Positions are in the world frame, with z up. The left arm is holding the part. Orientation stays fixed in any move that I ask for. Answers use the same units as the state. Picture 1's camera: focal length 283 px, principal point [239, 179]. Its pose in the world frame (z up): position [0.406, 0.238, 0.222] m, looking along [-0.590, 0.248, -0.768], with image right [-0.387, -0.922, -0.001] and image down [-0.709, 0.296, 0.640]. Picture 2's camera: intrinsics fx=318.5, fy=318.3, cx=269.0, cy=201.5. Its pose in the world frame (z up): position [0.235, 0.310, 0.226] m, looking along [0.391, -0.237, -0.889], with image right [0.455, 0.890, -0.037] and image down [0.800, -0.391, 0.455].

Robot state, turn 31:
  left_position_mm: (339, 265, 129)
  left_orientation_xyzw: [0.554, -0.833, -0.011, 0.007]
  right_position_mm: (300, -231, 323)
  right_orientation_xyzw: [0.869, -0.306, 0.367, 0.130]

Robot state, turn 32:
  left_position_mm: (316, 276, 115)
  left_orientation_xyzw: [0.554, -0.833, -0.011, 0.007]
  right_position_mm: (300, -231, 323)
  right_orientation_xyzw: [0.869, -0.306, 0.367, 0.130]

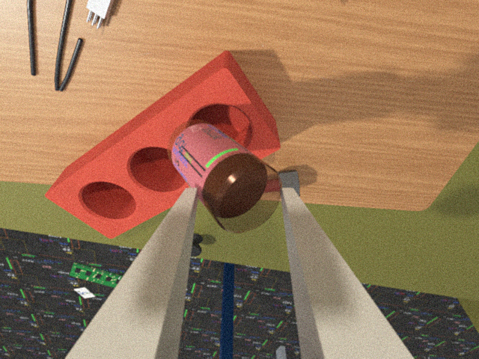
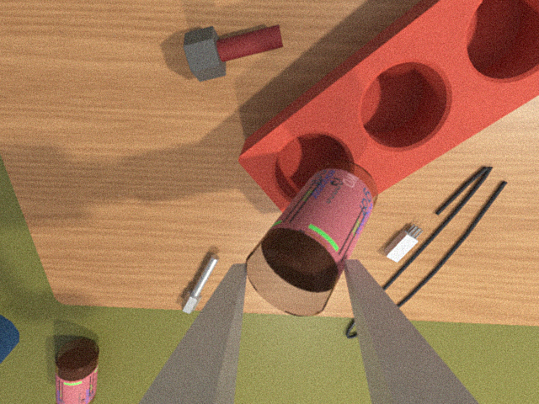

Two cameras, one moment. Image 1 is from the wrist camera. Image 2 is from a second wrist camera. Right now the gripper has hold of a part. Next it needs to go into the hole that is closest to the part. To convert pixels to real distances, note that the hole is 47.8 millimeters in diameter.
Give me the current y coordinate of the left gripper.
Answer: 276 mm
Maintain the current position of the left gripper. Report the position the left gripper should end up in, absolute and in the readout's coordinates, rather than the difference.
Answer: (316, 276, 115)
